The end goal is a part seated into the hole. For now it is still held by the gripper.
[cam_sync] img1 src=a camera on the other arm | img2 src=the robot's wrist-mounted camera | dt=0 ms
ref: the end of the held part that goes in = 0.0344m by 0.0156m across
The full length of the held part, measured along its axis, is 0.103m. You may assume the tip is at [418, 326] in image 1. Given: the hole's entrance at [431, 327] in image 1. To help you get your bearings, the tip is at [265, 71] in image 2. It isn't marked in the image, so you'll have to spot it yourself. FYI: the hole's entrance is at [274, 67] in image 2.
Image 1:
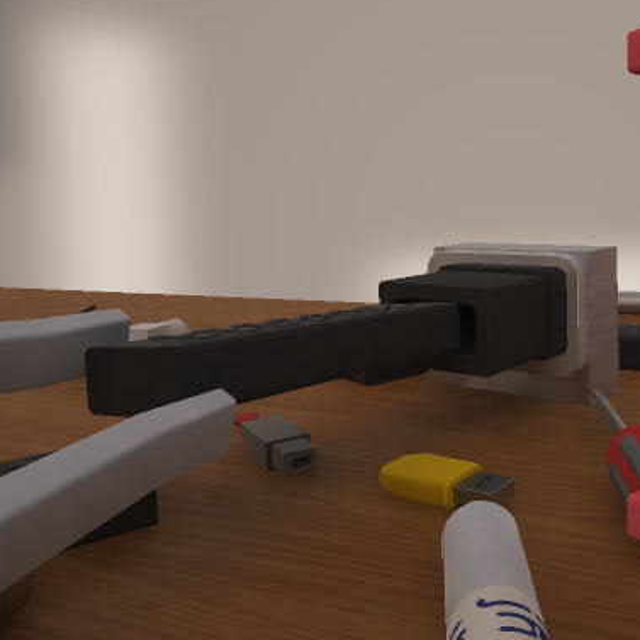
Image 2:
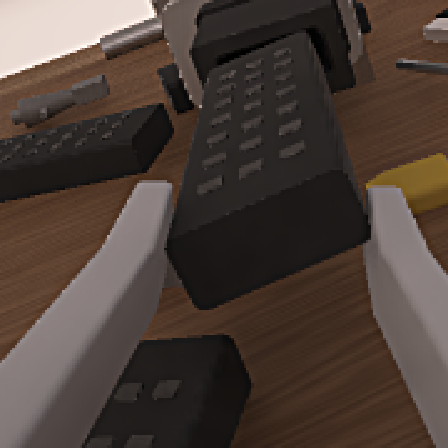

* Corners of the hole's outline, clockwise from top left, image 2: [213, 61], [318, 27], [333, 74], [230, 106]
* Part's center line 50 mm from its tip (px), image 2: [267, 129]
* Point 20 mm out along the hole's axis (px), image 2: [274, 90]
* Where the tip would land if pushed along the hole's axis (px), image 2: [265, 67]
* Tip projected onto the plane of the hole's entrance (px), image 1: [425, 324]

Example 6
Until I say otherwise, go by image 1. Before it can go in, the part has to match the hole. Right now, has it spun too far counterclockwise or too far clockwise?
counterclockwise

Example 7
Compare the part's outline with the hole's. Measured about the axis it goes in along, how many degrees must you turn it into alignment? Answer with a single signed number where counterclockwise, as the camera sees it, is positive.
-5 degrees

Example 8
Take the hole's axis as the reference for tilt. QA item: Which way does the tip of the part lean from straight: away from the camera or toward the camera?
The tip leans 3° away from the camera.

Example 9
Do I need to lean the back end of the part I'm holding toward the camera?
No.

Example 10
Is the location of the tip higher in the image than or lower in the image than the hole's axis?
Higher

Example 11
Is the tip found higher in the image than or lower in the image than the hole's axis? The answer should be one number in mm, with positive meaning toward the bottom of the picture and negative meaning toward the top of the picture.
-1

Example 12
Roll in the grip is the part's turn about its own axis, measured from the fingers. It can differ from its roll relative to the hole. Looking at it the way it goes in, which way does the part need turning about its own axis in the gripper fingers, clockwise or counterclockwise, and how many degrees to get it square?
26° clockwise

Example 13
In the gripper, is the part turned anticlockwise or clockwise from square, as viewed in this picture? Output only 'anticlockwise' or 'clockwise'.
anticlockwise

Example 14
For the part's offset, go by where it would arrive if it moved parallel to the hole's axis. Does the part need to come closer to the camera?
Yes.

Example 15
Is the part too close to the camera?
No.
